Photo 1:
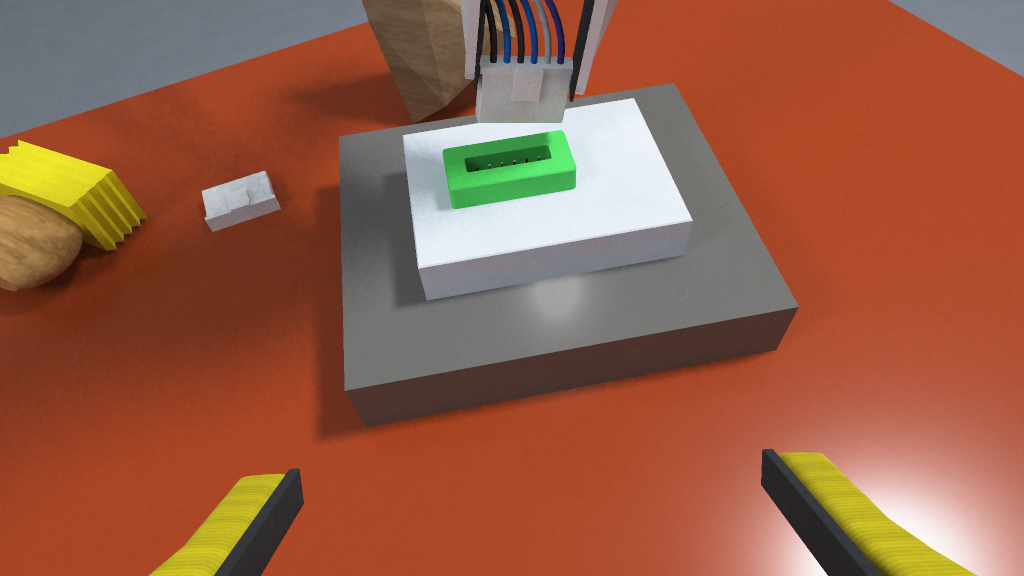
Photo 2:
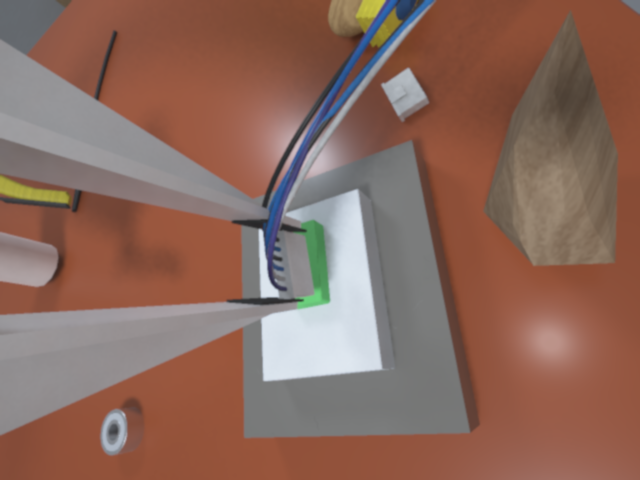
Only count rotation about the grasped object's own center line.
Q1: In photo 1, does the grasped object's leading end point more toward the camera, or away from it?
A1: Away
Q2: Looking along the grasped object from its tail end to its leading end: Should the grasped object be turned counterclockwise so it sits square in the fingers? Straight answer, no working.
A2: No
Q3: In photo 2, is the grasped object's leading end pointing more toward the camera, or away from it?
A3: Away
